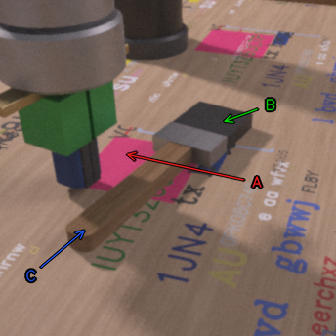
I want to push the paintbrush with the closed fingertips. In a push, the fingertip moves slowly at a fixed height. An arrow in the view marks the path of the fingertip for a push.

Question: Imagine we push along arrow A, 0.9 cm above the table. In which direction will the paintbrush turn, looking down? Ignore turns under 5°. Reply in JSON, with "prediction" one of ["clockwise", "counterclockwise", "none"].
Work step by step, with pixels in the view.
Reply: The push goes from (243, 179) to (127, 154).
In the view, it goes mostly left.
The center of mass is at (178, 153).
The push's line passes below the center of mass.
Pushing left, below the center of mass, turns it clockwise.
Answer: {"prediction": "clockwise"}
